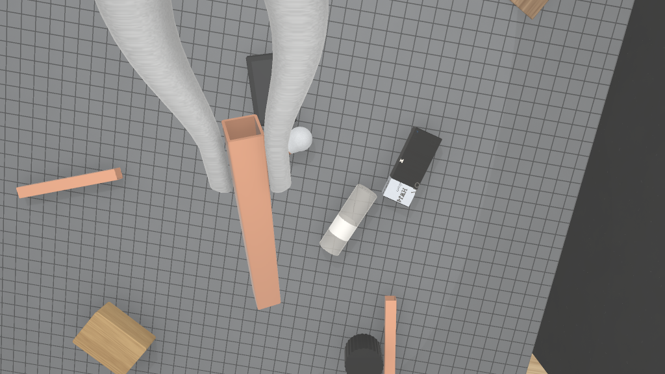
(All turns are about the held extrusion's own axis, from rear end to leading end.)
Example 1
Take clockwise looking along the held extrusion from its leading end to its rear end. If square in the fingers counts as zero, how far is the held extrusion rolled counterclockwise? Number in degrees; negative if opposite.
-19
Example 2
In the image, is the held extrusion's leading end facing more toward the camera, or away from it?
Away
